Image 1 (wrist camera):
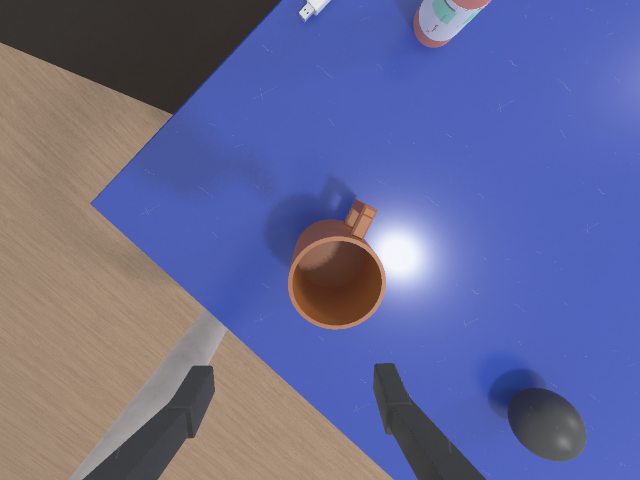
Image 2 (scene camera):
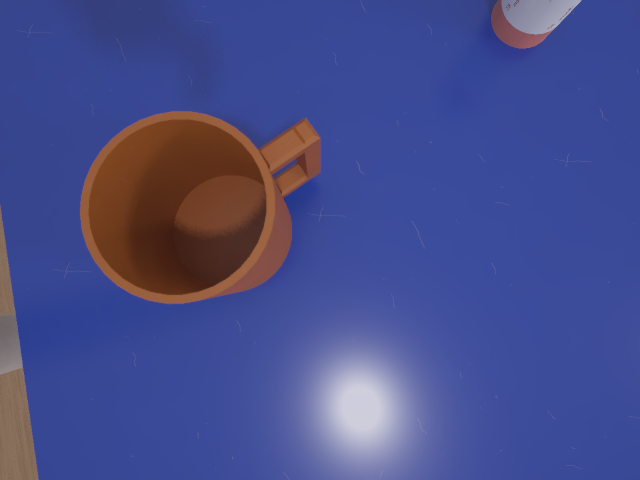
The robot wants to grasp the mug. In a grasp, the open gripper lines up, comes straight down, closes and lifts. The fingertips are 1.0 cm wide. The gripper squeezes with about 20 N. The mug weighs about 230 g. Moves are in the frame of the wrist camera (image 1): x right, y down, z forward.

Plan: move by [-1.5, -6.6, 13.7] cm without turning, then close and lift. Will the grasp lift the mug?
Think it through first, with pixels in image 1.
Open fingertips: [252, 231] and [328, 231]
Their height above the table: 6.3 cm
Way in: a finger hits the mug at [341, 240].
Answer: No

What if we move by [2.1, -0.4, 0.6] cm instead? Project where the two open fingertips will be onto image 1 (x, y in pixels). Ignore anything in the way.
[267, 362] and [418, 360]

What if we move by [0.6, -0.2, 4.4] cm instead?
[251, 339] and [369, 338]

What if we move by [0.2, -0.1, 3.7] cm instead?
[242, 345] and [365, 344]

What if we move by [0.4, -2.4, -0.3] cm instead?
[221, 323] and [384, 321]

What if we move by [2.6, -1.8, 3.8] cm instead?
[285, 313] and [407, 312]

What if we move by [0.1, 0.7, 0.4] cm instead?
[220, 390] and [374, 387]

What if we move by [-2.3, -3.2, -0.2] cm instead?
[158, 302] and [320, 301]

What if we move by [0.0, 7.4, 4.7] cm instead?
[242, 469] and [359, 466]
